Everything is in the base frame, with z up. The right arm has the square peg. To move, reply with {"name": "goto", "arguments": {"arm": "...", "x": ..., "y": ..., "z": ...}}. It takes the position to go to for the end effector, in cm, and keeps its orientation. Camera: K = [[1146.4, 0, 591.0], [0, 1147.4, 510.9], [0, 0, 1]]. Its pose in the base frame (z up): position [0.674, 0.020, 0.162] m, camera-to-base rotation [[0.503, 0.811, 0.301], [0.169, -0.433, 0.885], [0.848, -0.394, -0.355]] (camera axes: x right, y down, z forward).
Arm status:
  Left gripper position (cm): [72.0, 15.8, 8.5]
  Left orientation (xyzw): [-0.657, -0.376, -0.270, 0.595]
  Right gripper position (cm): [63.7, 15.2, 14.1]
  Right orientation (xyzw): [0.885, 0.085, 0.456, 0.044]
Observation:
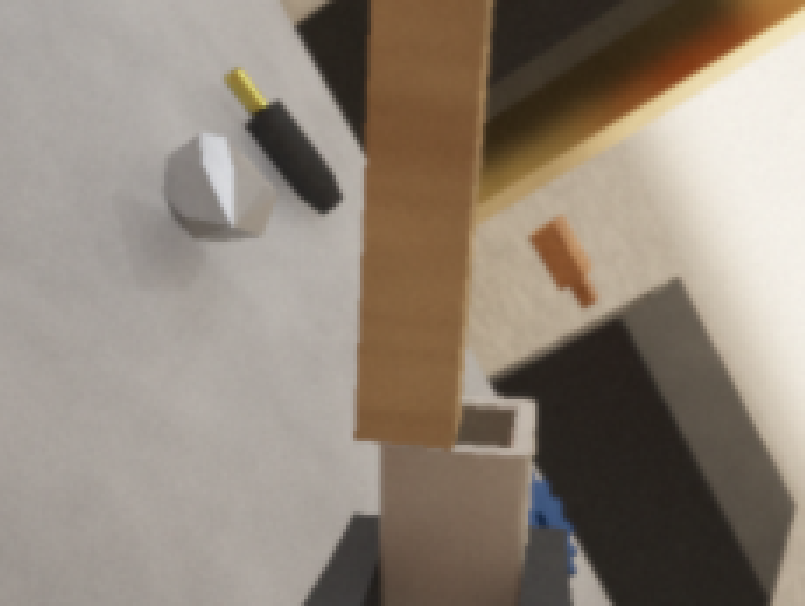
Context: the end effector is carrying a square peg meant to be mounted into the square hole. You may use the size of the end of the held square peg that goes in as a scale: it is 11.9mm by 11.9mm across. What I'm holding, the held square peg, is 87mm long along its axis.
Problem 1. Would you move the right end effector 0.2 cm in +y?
{"name": "goto", "arguments": {"arm": "right", "x": 63.7, "y": 15.4, "z": 14.1}}
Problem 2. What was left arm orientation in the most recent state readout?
[-0.657, -0.376, -0.270, 0.595]
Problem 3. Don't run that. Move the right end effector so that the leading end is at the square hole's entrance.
{"name": "goto", "arguments": {"arm": "right", "x": 64.1, "y": 15.9, "z": 14.5}}
